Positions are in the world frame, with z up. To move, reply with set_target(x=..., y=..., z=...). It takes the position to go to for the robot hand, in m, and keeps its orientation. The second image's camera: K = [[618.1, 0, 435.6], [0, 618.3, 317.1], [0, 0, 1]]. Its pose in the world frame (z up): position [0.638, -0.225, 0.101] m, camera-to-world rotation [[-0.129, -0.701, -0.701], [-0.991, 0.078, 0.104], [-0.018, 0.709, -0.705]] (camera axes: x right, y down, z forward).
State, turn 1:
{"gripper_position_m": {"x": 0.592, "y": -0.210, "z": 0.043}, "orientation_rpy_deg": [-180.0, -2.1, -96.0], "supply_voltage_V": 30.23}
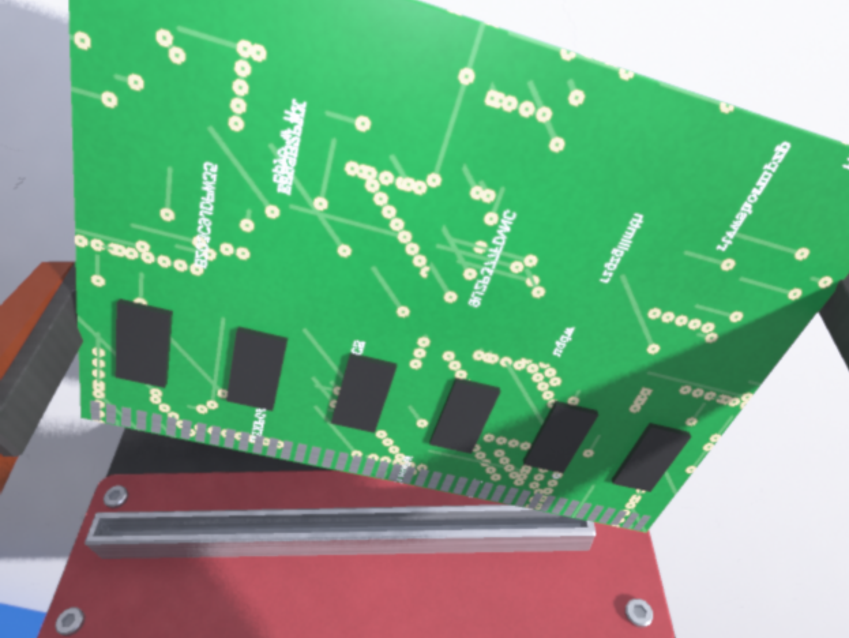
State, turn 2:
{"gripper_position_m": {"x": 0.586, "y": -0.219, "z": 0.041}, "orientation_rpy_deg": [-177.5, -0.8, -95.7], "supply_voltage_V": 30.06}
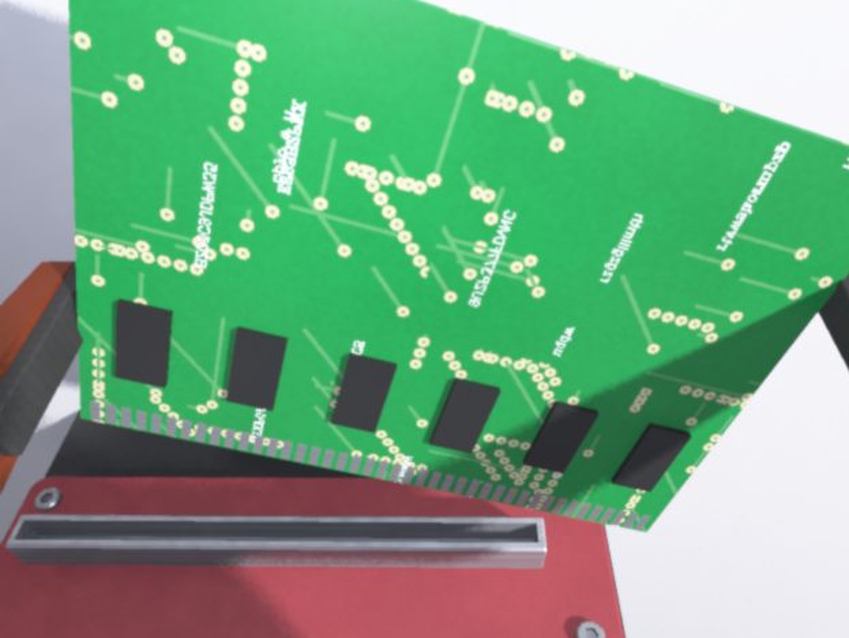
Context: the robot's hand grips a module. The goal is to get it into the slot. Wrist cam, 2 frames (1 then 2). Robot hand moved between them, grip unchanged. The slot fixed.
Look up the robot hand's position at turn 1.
{"x": 0.592, "y": -0.210, "z": 0.043}
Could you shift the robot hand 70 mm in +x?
set_target(x=0.656, y=-0.219, z=0.041)
